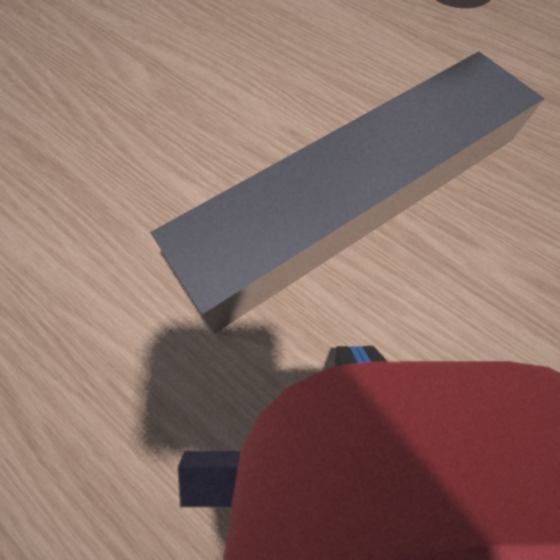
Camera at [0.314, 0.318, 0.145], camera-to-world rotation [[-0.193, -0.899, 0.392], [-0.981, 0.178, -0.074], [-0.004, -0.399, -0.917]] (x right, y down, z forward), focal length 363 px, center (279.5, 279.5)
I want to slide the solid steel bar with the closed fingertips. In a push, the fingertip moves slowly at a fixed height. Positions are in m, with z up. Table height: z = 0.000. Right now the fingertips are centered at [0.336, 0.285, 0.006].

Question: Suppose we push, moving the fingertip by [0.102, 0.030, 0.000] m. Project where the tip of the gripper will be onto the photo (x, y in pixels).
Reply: [238, 163]

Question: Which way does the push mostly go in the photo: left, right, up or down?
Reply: up

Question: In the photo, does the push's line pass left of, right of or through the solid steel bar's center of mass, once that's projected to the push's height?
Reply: Left of it

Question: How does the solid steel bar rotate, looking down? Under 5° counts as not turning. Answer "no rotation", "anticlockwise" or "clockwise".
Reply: clockwise

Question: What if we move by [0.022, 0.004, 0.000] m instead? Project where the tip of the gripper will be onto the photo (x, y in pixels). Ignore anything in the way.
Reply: [331, 306]
